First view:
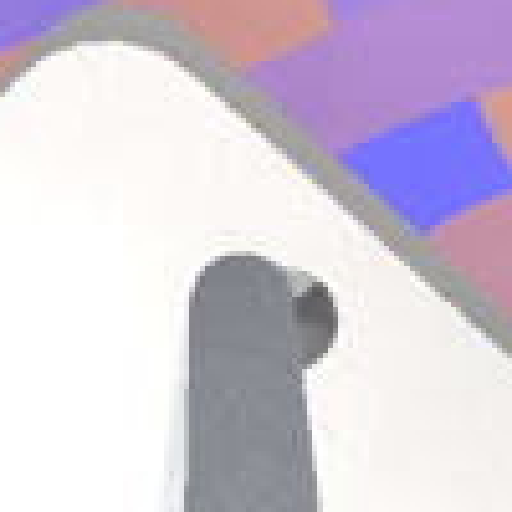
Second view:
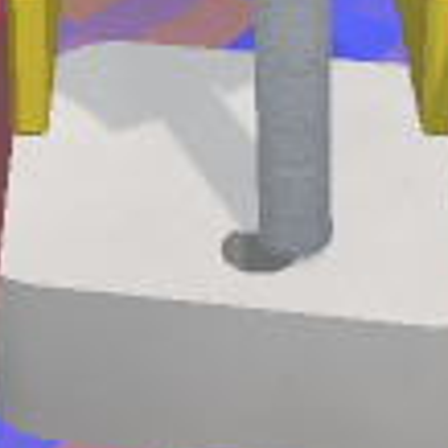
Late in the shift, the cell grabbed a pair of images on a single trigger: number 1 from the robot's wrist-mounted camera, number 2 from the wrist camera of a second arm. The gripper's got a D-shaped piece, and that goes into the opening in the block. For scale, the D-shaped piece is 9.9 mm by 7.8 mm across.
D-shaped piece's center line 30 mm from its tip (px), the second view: (292, 50)
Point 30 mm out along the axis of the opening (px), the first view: (294, 418)
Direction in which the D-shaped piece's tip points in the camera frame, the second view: [0.04, 0.88, 0.47]
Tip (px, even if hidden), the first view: (241, 300)
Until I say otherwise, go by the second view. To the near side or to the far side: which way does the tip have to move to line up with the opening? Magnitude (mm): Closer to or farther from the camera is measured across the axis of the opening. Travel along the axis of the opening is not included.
0 mm
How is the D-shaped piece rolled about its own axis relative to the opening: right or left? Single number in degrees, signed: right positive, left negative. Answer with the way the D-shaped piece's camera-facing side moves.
16
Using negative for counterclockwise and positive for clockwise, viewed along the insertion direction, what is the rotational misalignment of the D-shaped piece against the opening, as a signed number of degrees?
-16°
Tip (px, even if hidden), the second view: (295, 237)
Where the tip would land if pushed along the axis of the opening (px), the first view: (241, 295)
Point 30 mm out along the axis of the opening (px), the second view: (258, 66)
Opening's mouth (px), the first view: (282, 321)
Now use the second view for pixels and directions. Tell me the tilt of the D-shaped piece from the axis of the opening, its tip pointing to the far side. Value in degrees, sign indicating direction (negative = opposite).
-1
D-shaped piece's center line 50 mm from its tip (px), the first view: (251, 493)
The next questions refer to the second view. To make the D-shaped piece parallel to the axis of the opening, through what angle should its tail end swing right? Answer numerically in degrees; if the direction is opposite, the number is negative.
1
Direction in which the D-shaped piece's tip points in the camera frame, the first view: [0.00, -0.42, 0.91]
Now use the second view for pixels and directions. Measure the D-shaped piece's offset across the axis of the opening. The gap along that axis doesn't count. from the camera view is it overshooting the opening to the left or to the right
to the right
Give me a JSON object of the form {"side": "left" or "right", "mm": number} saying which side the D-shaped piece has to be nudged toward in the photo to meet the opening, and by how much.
{"side": "left", "mm": 5}
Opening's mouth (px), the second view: (260, 248)
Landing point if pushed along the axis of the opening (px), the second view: (295, 248)
